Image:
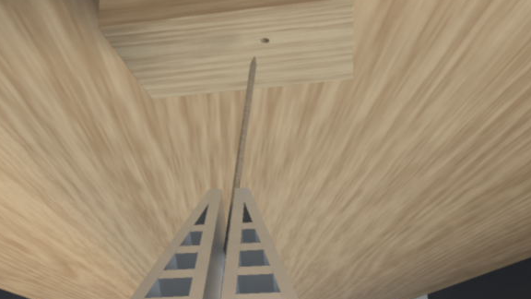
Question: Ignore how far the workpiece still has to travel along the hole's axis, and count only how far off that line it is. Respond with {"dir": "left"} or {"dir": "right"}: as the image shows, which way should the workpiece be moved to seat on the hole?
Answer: {"dir": "right"}
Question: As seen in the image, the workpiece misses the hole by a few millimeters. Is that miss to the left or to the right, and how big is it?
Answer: To the left, 3.3 mm
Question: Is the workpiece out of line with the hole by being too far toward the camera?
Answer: Yes
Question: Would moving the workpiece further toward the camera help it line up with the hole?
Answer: No
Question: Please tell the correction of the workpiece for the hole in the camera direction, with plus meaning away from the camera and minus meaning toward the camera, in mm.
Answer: +4.5 mm
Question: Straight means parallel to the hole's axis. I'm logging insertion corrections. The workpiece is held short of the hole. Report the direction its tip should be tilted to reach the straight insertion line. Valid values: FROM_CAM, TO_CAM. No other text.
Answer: TO_CAM
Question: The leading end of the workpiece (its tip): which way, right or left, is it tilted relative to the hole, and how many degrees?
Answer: Right, 8°
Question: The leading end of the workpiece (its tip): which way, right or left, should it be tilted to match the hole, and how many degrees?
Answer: Left, 8°
